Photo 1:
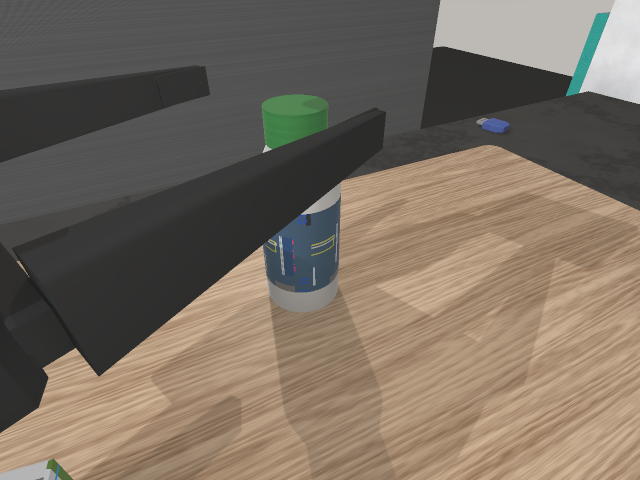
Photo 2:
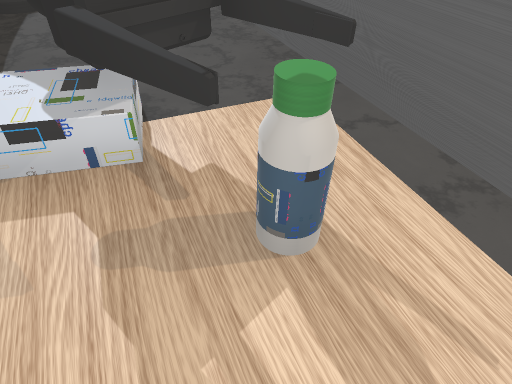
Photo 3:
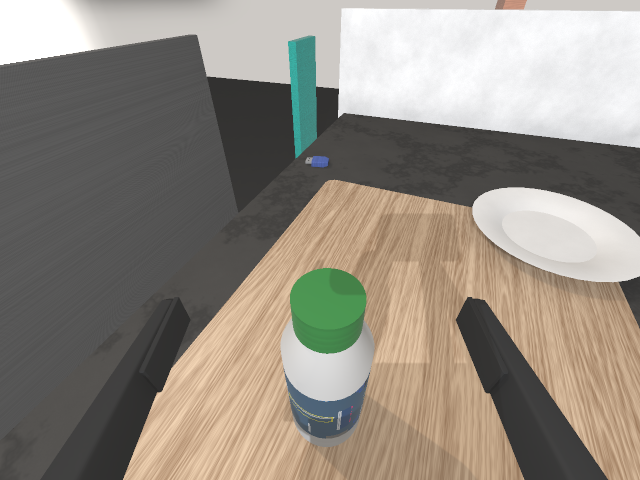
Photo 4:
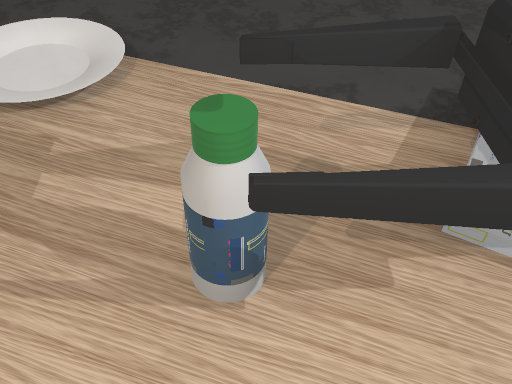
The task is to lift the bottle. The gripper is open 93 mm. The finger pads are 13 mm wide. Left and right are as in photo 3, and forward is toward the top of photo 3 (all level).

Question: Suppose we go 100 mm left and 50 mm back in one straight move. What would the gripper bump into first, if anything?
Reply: Nothing
